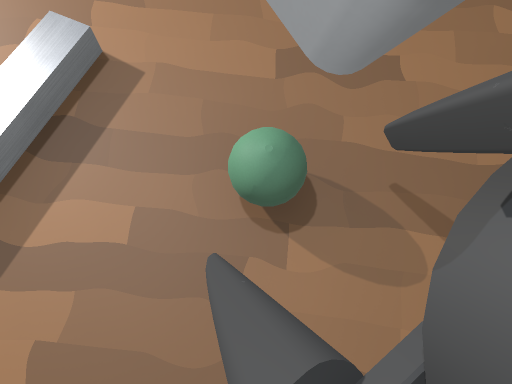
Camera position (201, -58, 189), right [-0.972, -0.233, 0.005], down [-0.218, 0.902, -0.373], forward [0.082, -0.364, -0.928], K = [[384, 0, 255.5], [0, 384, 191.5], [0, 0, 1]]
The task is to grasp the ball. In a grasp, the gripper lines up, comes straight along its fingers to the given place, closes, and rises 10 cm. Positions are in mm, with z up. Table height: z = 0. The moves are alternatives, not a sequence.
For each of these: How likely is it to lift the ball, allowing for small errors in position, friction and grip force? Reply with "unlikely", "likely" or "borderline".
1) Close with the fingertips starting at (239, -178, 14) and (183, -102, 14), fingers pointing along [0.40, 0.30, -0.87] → likely
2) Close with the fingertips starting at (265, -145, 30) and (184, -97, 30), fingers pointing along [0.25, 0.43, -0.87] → unlikely
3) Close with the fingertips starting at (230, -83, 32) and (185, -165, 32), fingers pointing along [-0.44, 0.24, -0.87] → borderline
